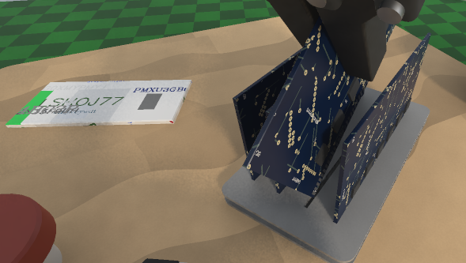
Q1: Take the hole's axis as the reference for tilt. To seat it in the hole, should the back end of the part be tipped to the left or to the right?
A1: right
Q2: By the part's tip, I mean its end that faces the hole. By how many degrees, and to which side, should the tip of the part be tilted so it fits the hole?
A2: 13° to the left
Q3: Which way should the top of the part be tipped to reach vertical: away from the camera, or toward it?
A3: away
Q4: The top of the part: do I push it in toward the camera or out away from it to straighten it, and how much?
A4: Out away from the camera, 30 degrees
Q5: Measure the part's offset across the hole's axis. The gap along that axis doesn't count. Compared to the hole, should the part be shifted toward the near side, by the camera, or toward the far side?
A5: Toward the far side, 8.1 mm.
